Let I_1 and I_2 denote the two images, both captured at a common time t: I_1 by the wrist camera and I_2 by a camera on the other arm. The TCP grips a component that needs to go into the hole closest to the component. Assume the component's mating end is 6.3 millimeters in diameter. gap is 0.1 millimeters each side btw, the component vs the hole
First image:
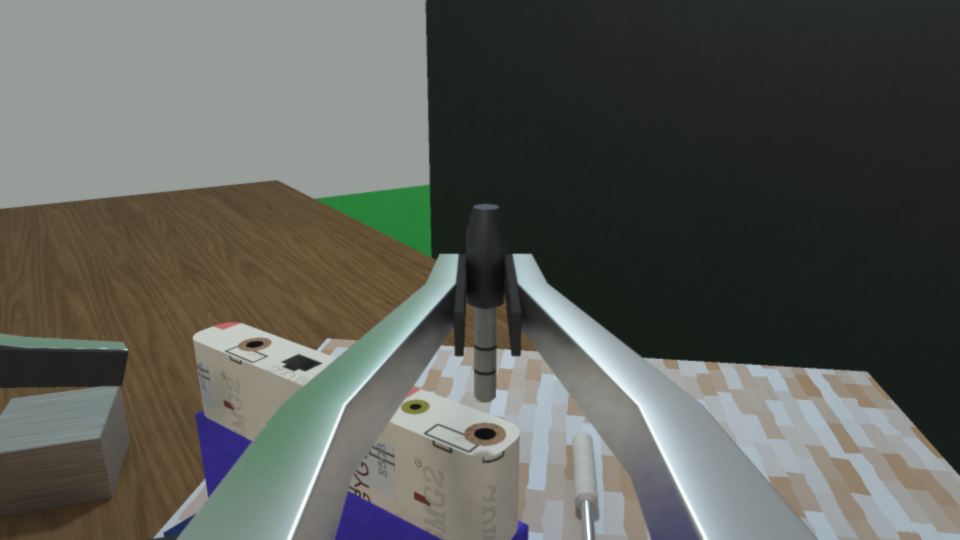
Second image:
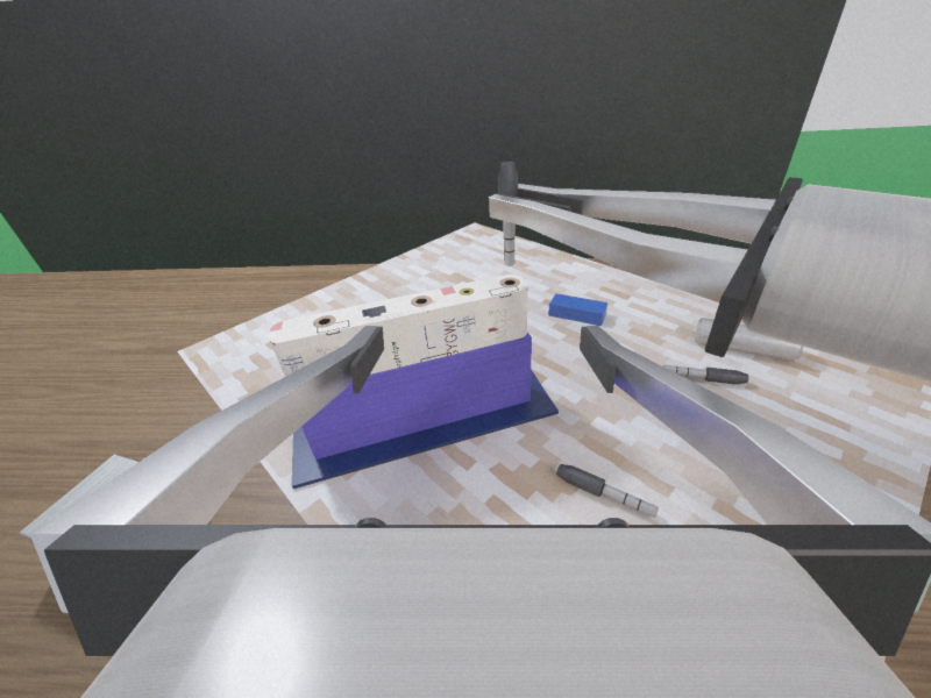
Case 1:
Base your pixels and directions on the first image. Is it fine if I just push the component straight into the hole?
Yes. It's lined up and straight, so push it straight in.
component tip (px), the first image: (485, 398)
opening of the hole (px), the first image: (485, 433)
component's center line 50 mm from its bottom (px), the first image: (485, 230)
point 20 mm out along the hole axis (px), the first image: (485, 372)
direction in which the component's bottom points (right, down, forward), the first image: [0.00, 0.95, 0.32]
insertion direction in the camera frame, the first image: [0.00, 0.95, 0.32]
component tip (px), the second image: (509, 264)
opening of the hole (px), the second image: (509, 282)
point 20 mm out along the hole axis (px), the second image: (509, 251)
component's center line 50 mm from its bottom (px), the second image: (507, 176)
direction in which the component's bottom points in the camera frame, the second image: [0.06, 0.81, 0.59]
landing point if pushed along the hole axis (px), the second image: (510, 282)
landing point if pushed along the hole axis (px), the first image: (485, 434)
